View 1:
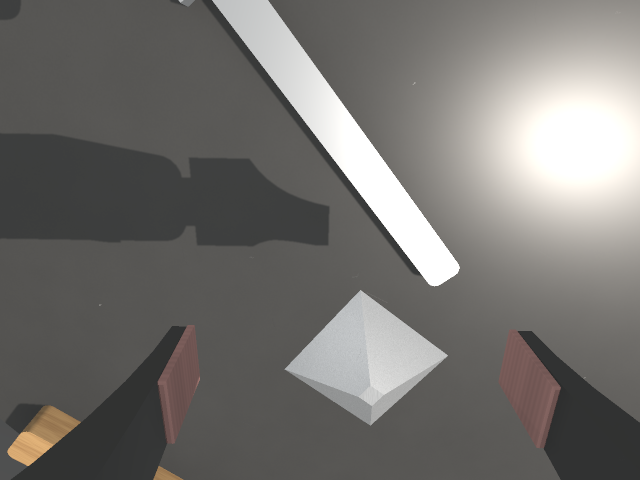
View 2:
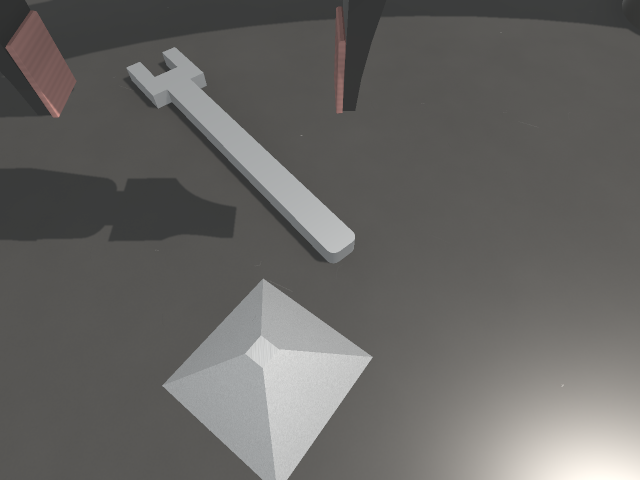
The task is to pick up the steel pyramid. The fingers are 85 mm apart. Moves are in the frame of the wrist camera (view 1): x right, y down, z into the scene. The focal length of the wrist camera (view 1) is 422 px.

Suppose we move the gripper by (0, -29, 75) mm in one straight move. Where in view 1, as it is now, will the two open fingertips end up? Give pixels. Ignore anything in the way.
(245, 244) and (431, 247)

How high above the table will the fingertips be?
1 mm

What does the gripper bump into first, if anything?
The wrench

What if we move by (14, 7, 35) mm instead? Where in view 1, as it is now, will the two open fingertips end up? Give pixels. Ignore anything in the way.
(264, 345) and (498, 348)

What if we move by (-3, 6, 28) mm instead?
(213, 348) and (458, 351)

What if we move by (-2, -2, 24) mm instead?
(213, 325) and (466, 329)

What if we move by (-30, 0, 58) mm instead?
(165, 314) and (370, 317)
